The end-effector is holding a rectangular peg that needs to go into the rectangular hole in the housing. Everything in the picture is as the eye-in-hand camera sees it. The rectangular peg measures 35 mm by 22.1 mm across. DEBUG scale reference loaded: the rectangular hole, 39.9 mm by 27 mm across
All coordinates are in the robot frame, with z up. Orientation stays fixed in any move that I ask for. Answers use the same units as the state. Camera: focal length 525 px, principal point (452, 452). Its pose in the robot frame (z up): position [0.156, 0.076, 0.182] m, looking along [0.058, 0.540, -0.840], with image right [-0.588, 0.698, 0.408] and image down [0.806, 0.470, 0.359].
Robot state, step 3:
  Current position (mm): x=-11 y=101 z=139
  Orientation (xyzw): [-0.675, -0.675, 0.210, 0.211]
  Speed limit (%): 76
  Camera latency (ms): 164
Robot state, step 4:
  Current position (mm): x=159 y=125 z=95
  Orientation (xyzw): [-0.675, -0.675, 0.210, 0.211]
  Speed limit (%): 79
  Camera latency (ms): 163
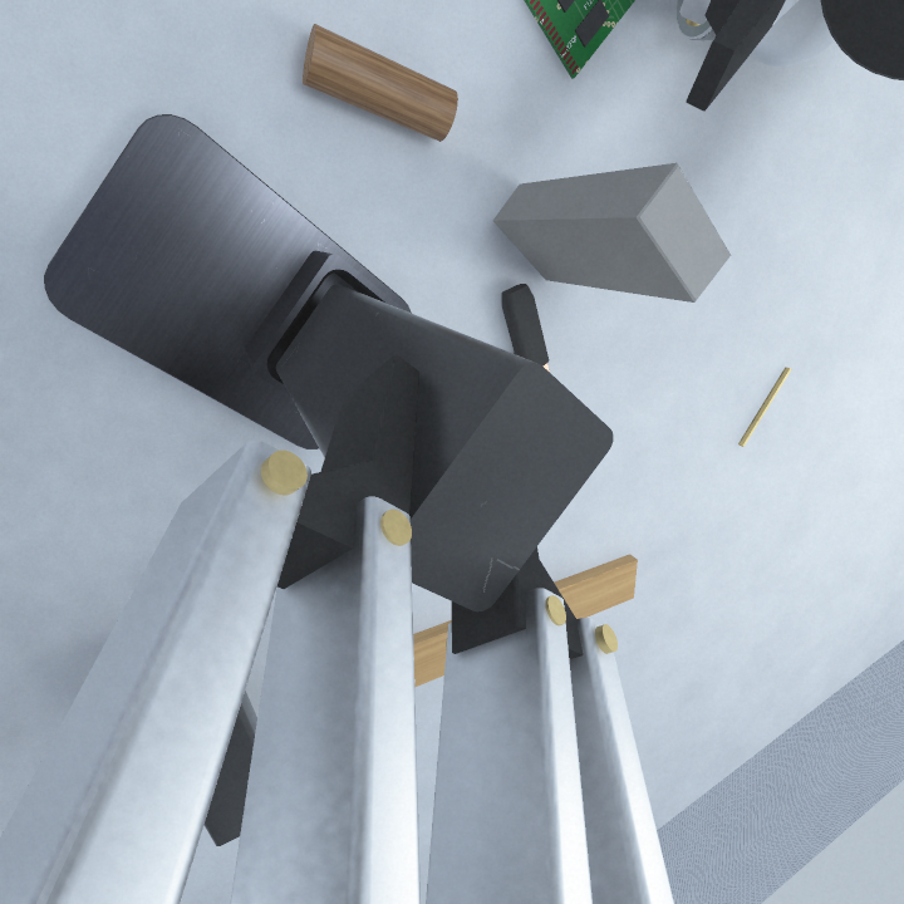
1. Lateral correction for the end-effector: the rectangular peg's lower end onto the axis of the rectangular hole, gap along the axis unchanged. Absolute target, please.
x=158 y=125 z=95

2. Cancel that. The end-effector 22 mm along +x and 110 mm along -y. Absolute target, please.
x=181 y=15 z=95
